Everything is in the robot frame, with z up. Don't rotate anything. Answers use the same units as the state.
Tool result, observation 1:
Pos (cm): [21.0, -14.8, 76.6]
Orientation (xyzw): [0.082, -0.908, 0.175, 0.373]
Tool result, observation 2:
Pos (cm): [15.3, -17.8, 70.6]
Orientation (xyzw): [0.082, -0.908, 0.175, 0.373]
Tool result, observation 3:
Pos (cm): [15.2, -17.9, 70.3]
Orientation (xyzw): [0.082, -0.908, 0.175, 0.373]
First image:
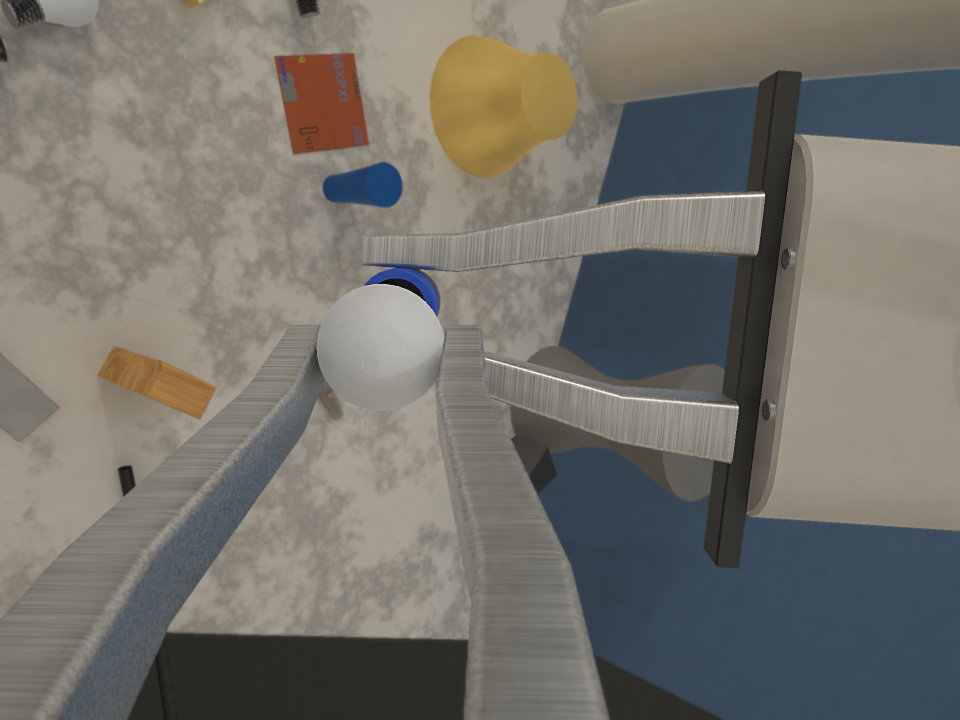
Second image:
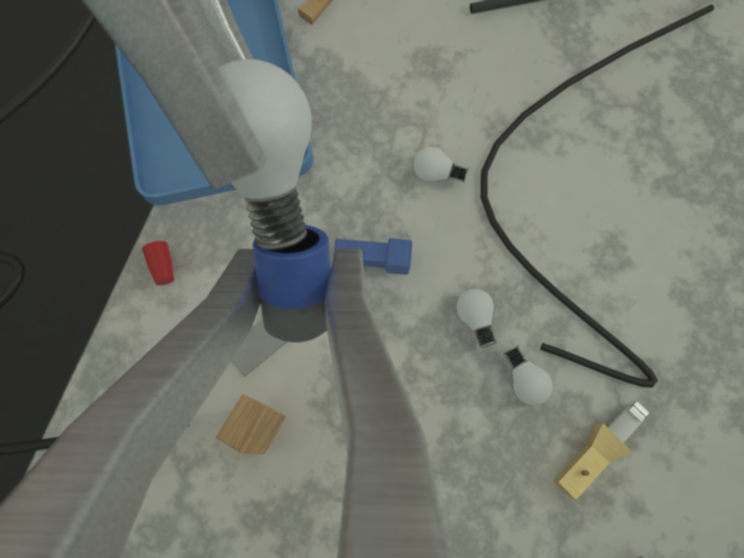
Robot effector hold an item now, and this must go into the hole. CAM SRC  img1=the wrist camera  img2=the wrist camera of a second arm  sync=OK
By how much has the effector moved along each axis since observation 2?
[-0.1, -0.1, -0.3]
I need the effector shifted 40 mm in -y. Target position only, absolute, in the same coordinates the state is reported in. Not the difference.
[15.2, -21.9, 70.3]
